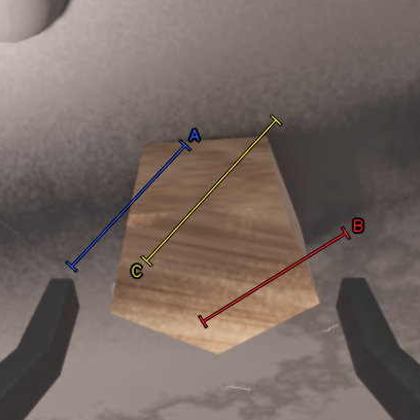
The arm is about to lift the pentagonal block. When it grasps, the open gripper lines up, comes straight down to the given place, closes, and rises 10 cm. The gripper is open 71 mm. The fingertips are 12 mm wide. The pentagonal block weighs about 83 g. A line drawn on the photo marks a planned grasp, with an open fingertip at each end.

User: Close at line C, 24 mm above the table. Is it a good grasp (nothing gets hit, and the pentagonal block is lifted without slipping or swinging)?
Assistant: No
